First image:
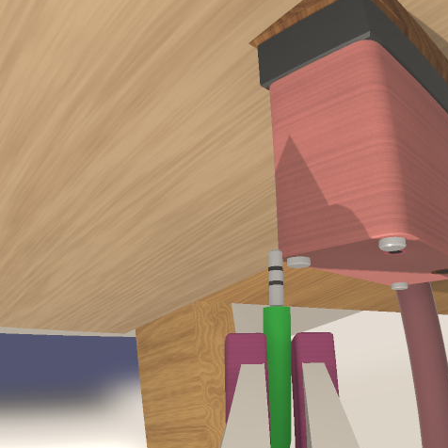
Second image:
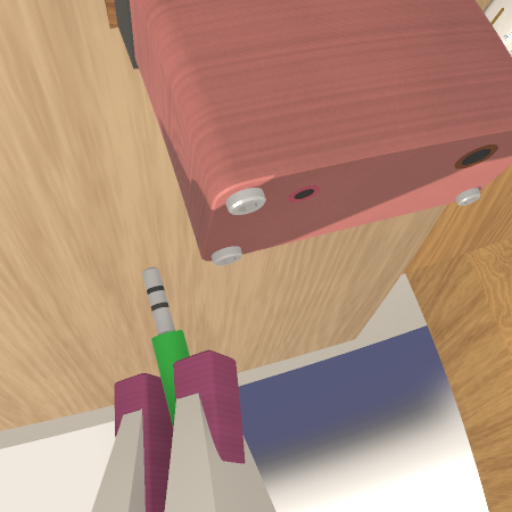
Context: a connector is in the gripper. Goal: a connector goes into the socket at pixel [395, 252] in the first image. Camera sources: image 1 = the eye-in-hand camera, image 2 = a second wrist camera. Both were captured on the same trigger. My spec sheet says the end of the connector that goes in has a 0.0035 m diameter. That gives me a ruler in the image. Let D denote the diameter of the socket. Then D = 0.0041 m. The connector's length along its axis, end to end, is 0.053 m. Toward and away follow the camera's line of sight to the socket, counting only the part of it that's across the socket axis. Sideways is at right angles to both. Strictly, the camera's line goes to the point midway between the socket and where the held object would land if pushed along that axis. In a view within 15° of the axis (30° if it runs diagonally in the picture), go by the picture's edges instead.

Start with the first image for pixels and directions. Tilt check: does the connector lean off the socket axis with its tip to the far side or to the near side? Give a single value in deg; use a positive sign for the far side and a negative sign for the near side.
0

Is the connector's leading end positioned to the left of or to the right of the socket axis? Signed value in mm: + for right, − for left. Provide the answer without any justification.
-31

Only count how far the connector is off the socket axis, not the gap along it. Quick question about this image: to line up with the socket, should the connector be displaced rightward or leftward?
It should be displaced rightward.

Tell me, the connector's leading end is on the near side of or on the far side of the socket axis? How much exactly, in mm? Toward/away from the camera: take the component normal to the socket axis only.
near side, 16 mm

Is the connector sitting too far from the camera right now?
No
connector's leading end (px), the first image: (275, 250)
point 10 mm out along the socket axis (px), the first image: (398, 288)
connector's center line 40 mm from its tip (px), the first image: (277, 417)
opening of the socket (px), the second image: (304, 194)
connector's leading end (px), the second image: (149, 269)
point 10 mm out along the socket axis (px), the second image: (322, 245)
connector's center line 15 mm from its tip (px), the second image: (168, 340)
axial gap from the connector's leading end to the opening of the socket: 1 mm
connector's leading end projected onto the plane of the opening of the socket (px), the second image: (148, 262)
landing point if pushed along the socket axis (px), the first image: (274, 244)

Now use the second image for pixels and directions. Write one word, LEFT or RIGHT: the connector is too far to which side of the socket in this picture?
LEFT

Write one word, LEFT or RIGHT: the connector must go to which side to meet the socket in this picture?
RIGHT
